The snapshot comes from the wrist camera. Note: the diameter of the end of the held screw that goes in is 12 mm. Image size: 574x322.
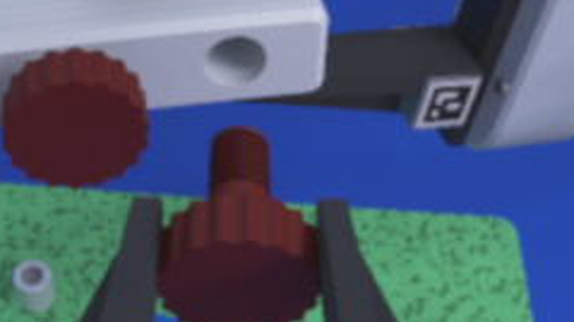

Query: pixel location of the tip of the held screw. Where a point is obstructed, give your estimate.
[239, 145]

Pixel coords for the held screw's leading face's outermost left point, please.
[211, 148]

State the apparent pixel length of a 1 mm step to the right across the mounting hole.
4.8

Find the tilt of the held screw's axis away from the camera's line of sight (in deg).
45.3

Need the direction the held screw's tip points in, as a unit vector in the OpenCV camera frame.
[0.00, -0.74, 0.68]

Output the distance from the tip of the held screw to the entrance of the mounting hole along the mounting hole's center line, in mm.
19.3

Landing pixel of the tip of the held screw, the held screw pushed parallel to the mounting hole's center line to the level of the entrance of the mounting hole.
[225, 82]

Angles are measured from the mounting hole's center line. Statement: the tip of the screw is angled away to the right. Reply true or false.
true

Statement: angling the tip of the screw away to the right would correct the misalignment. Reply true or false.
false

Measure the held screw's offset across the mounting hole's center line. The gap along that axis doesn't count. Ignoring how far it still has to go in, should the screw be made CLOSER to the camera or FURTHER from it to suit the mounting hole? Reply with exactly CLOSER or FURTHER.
CLOSER

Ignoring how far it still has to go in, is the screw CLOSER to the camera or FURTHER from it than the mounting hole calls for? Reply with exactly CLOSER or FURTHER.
FURTHER
